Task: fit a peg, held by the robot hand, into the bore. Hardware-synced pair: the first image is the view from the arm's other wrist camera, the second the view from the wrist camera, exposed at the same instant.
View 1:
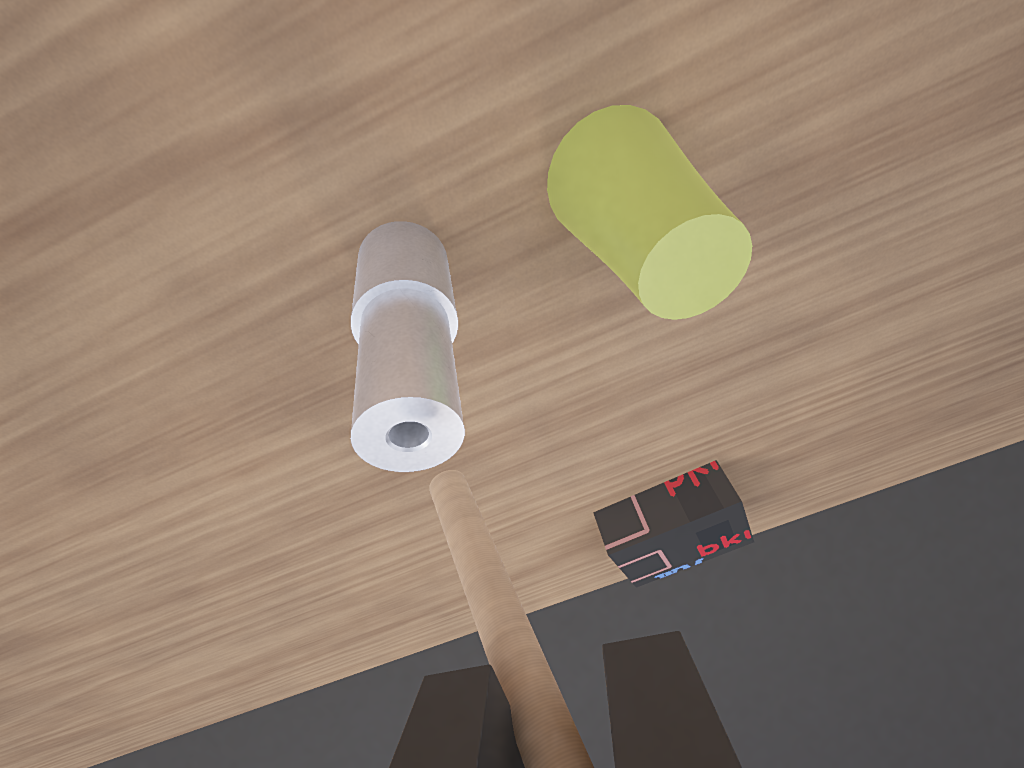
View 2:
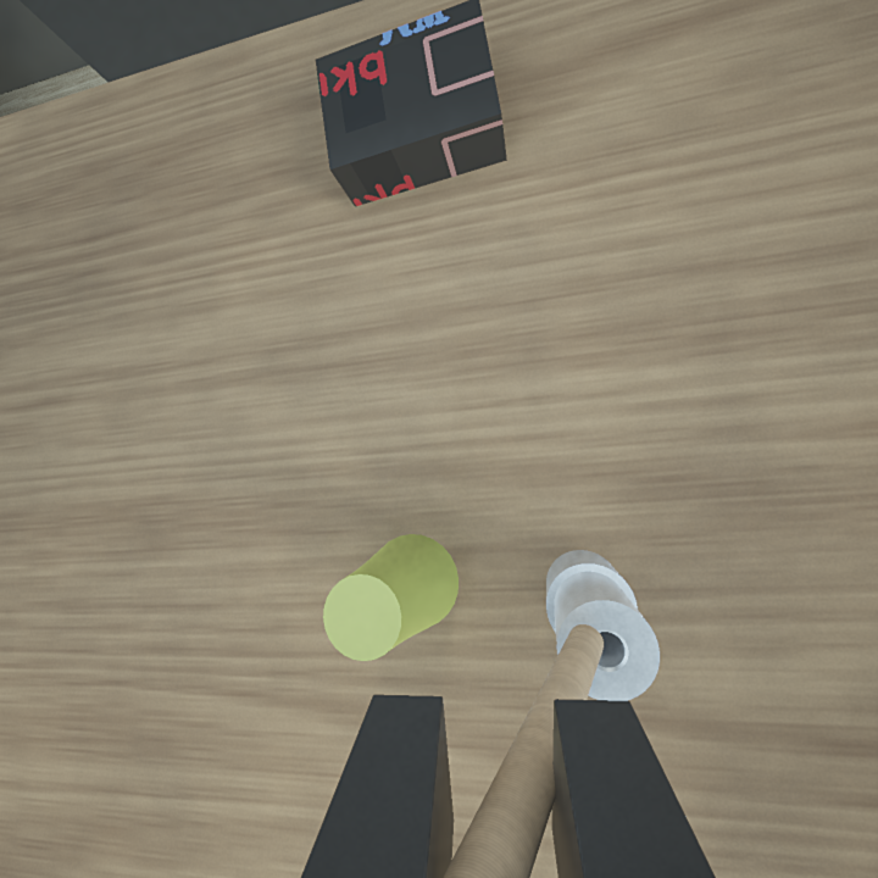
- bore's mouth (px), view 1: [409, 437]
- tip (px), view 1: [447, 484]
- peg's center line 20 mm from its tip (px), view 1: [487, 585]
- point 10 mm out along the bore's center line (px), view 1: [410, 485]
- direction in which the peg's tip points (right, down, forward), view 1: [-0.36, -0.49, 0.79]
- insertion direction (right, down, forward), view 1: [-0.17, -0.67, 0.73]
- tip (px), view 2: [585, 641]
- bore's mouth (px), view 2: [607, 650]
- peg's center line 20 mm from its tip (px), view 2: [562, 697]
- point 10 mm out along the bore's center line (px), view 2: [614, 670]
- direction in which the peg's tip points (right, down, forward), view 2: [0.45, -0.01, 0.89]
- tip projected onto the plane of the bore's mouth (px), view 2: [581, 626]
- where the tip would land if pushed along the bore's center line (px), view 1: [443, 442]
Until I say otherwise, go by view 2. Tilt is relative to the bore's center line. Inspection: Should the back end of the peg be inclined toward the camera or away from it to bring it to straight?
The back end should be inclined 2° toward the camera.
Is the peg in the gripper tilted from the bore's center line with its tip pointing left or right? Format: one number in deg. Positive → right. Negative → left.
+15
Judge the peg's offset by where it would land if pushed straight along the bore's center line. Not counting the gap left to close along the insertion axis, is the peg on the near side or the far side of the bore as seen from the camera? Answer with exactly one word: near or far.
near
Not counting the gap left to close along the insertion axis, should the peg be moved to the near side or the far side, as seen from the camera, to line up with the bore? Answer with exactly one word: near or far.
far
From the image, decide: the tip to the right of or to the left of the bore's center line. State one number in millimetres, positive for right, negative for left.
-3
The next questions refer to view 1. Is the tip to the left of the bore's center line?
no
